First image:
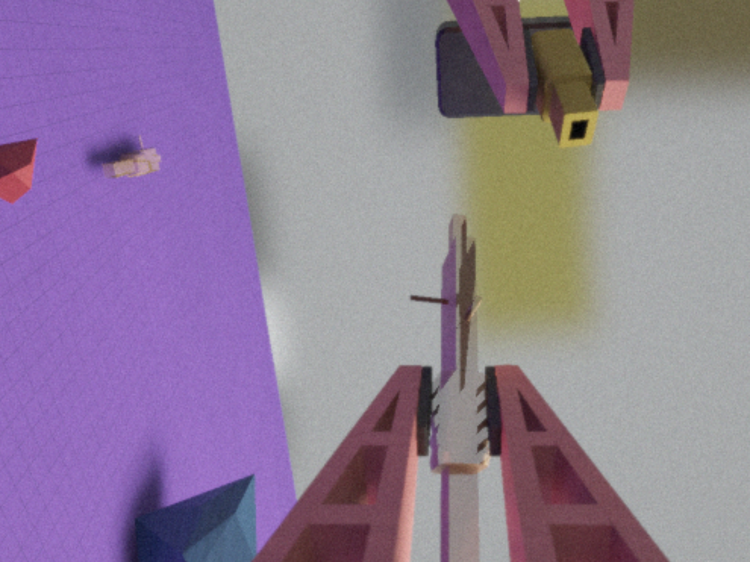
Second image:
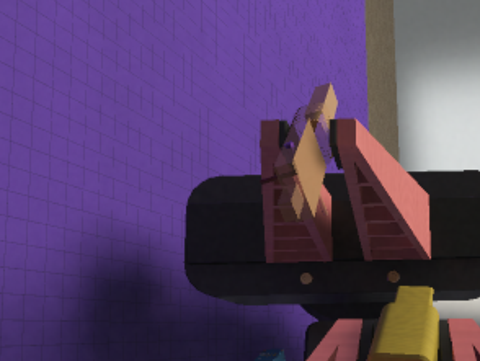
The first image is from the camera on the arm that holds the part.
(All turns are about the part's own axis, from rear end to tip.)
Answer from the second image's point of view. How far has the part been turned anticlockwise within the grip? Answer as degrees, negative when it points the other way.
14.6
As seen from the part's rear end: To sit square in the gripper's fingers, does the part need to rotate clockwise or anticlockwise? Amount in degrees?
anticlockwise, 14.6 degrees
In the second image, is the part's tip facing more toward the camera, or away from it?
toward
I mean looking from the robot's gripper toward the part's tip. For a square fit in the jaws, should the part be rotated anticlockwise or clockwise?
anticlockwise
